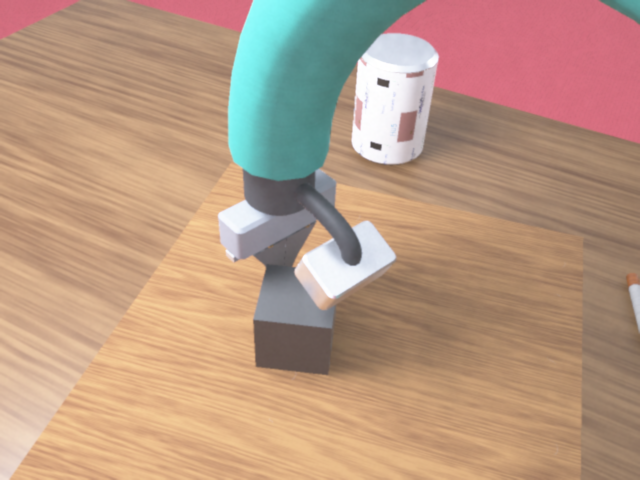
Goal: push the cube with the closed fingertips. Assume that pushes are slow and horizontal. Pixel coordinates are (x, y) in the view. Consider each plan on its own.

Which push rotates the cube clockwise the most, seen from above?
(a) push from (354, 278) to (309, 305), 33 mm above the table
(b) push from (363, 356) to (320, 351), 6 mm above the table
(b)
